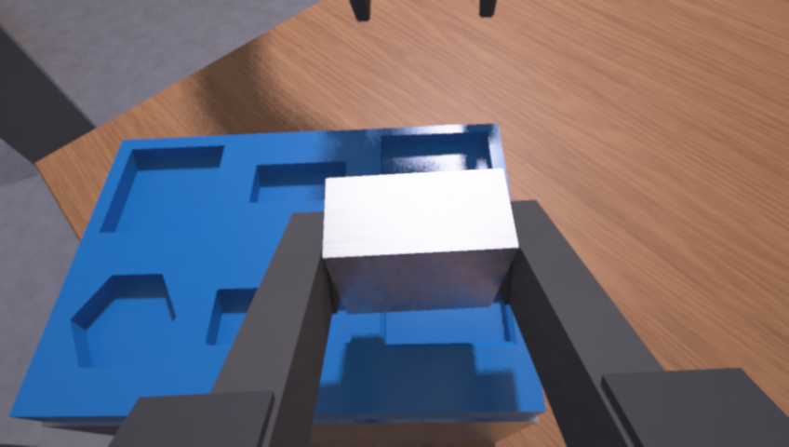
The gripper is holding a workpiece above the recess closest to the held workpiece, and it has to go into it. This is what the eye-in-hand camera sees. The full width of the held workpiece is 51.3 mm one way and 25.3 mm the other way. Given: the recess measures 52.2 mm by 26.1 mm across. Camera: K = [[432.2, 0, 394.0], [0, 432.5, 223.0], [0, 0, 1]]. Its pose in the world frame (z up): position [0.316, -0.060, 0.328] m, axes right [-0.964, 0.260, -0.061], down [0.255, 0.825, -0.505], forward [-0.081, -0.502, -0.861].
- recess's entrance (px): [445, 310]
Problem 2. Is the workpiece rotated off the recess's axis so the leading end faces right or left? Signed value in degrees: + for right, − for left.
-1.3
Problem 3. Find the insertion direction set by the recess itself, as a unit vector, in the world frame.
[0.00, 0.00, -1.00]
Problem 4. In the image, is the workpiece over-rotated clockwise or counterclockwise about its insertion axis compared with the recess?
counterclockwise
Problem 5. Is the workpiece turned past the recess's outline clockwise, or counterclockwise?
counterclockwise
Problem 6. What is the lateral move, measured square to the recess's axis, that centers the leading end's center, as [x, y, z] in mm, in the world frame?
[-10.6, 6.1, 0.0]
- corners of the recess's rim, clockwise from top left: [384, 283], [503, 280], [511, 340], [383, 342]
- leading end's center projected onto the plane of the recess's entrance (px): [417, 304]
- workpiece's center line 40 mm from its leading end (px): [416, 226]
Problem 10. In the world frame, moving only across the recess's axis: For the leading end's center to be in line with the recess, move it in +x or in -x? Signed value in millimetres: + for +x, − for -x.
-10.6
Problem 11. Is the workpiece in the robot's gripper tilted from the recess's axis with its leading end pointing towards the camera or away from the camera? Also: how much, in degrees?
away, 1.0°
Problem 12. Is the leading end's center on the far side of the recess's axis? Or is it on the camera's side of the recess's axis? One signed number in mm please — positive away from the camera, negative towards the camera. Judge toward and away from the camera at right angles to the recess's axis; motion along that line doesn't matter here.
2.2
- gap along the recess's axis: 28.5 mm
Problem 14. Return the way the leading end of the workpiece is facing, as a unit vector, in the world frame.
[0.02, -0.02, -1.00]
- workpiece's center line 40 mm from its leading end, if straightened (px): [413, 224]
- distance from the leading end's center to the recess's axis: 12.2 mm
